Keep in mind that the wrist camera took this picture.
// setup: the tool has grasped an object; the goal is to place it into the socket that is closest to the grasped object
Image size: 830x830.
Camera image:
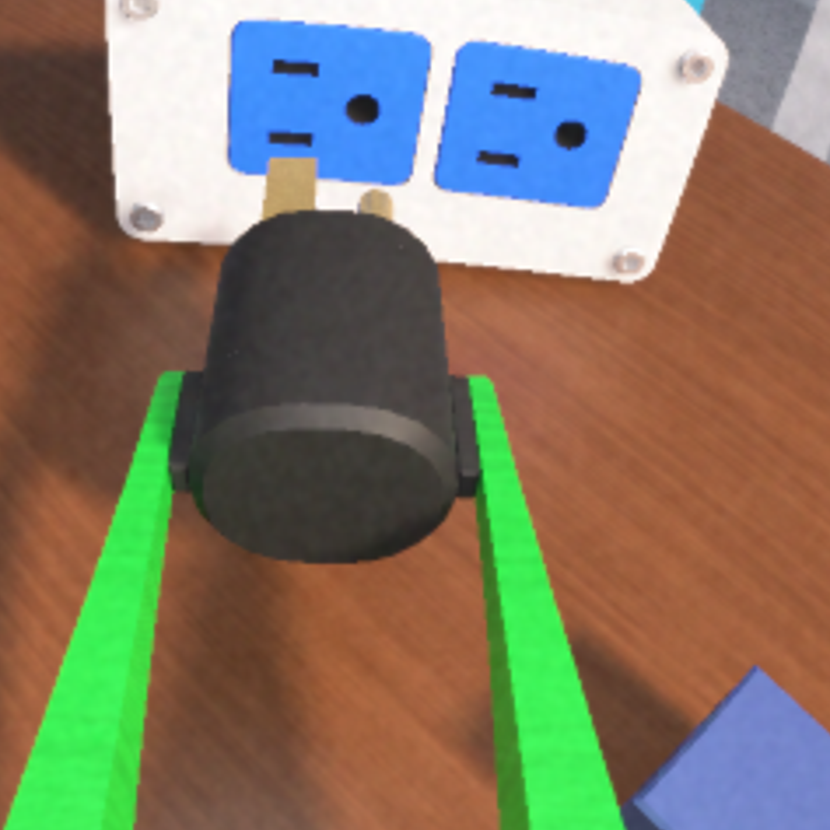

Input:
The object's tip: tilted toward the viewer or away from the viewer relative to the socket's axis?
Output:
toward
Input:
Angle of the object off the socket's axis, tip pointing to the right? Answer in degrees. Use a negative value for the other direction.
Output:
1
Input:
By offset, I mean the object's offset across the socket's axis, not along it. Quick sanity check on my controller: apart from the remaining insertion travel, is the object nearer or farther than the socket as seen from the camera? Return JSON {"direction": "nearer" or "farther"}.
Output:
{"direction": "farther"}
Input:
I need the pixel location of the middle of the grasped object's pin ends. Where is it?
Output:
[332, 200]
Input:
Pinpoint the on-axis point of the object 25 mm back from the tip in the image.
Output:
[328, 325]
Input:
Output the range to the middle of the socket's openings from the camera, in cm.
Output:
14.4 cm
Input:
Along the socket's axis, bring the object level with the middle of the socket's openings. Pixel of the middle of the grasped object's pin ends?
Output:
[333, 115]
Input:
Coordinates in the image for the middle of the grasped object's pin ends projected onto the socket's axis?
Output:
[323, 190]
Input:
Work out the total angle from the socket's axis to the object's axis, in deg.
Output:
3°
